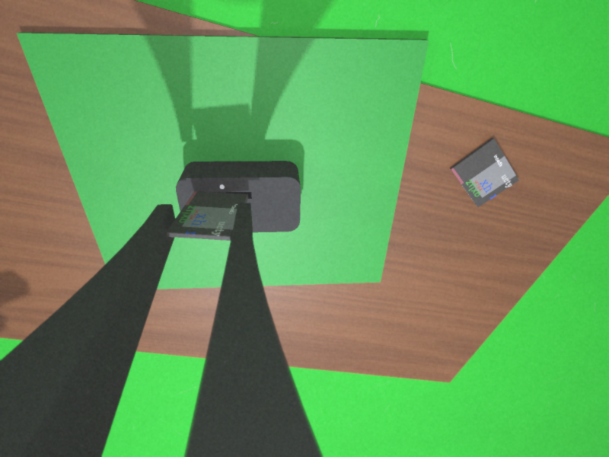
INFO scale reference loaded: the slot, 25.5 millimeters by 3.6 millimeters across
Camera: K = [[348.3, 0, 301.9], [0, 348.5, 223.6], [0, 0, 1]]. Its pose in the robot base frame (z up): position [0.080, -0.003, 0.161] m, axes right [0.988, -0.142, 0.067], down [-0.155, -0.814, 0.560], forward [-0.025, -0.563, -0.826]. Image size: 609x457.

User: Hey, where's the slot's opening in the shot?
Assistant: x=223, y=195
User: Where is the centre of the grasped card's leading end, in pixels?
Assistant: x=221, y=194
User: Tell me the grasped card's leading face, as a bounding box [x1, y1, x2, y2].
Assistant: [194, 191, 248, 198]
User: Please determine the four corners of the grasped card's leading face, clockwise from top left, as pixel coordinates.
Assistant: x=194, y=191, x=247, y=194, x=248, y=198, x=195, y=195
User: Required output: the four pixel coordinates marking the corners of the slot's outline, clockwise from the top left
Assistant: x=194, y=192, x=251, y=191, x=251, y=198, x=195, y=199
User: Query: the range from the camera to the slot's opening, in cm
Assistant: 16.2 cm
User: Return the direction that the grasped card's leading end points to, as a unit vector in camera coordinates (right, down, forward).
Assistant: [0.07, -0.55, 0.83]
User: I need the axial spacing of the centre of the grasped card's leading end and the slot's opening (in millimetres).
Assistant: 1.8 mm
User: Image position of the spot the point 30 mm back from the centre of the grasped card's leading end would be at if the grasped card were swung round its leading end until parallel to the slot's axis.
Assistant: x=211, y=234
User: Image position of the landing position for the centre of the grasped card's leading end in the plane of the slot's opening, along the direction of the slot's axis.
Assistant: x=221, y=192
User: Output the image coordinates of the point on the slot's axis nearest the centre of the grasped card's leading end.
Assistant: x=222, y=197
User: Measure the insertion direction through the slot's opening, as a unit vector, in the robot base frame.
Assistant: [0.00, 0.00, -1.00]
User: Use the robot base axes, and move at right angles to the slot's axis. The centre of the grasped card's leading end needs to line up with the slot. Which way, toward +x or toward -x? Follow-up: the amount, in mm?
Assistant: +x, 0.3 mm
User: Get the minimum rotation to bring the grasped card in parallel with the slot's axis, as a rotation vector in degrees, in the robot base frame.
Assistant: [2, 8, 0]
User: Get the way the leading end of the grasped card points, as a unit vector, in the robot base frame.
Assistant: [0.14, -0.03, -0.99]
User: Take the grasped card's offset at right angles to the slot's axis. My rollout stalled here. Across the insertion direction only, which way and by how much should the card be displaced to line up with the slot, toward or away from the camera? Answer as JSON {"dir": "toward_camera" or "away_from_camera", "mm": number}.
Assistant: {"dir": "away_from_camera", "mm": 1.2}
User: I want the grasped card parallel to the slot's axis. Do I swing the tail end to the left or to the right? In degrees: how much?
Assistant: Right, 8 deg
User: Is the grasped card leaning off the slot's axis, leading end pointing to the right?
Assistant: Yes
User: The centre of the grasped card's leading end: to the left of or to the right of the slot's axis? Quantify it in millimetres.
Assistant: Left, 0.9 mm
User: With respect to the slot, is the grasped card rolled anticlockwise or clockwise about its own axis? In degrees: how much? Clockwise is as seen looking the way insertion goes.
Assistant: 0 deg
